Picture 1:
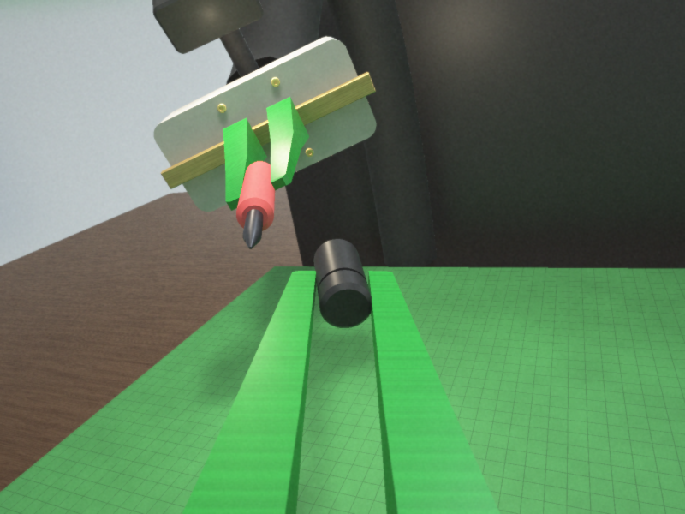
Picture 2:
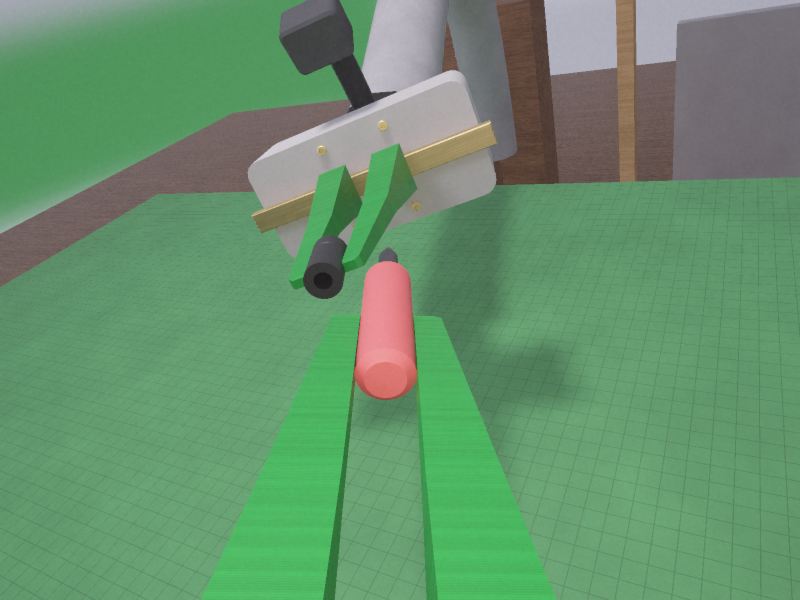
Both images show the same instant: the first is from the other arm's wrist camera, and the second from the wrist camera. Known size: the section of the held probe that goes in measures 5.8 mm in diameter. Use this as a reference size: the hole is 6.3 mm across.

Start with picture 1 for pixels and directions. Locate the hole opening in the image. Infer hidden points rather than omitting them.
[336, 259]
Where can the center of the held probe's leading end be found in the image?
[250, 248]
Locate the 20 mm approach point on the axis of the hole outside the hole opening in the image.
[330, 232]
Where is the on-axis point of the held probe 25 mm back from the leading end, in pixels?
[254, 216]
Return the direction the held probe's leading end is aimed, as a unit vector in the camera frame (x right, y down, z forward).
[0.11, 0.44, -0.89]
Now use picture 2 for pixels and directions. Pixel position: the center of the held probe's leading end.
[388, 248]
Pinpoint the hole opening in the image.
[323, 281]
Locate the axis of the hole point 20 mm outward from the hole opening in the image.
[315, 308]
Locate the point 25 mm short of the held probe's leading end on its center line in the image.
[387, 280]
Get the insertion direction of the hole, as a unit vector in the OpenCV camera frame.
[-0.01, -0.44, 0.90]
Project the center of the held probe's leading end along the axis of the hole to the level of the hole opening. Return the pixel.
[388, 244]
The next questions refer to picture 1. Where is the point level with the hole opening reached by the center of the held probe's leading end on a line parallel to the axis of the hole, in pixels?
[249, 252]
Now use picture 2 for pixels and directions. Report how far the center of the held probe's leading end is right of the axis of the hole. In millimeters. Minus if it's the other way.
+19.2
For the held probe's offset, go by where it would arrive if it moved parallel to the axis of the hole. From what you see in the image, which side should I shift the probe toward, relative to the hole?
The left
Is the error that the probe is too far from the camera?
No
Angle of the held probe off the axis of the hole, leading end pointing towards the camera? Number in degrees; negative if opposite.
0.0
